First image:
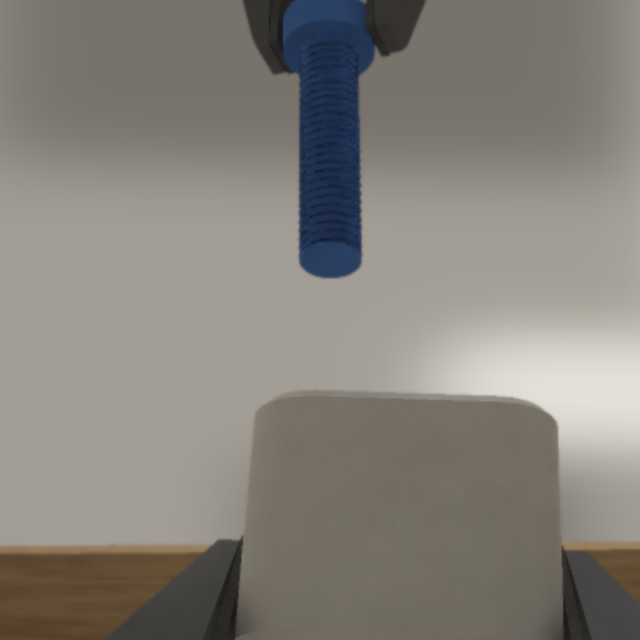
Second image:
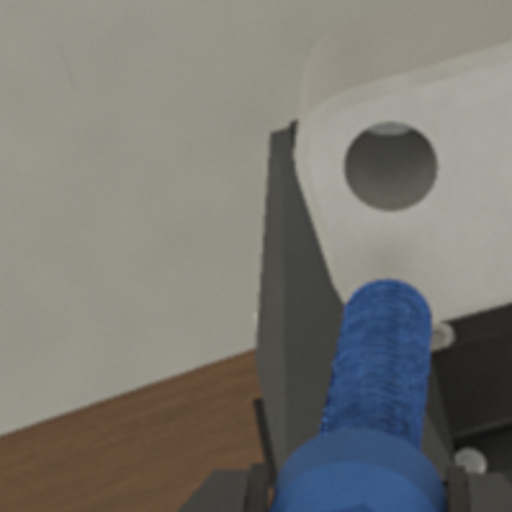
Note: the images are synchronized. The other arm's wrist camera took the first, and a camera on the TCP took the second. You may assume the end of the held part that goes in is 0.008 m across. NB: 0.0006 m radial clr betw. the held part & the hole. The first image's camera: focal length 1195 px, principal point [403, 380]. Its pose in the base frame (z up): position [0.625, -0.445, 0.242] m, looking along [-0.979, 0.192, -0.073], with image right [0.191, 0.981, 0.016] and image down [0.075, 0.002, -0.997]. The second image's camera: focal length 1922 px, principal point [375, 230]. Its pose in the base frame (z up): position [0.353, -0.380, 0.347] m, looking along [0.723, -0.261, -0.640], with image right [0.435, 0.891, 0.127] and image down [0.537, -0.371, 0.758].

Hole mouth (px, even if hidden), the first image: [340, 447]
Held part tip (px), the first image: [330, 263]
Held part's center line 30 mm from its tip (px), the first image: [329, 72]
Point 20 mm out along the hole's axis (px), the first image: [348, 299]
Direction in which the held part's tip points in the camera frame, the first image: [0.03, 0.89, -0.45]
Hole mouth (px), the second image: [390, 167]
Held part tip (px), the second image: [388, 318]
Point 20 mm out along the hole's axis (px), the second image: [392, 244]
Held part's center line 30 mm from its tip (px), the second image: [363, 483]
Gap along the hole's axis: 21.8 mm
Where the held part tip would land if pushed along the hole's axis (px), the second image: [386, 227]
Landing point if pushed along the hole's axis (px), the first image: [319, 427]
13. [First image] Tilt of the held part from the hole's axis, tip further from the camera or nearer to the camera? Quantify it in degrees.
Nearer, 2 degrees
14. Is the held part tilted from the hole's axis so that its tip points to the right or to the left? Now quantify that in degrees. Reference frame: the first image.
Right, 4 degrees
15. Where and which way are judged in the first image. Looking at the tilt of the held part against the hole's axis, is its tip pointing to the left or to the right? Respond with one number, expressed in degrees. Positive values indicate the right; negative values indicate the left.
4
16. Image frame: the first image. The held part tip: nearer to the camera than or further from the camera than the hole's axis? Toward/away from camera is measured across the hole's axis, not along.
Nearer
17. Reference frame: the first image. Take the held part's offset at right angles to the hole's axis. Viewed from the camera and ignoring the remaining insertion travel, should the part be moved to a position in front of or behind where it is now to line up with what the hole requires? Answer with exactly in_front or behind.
behind
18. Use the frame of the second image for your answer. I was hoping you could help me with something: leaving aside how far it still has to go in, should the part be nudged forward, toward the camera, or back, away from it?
forward
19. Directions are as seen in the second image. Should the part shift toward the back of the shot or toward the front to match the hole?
Toward the front
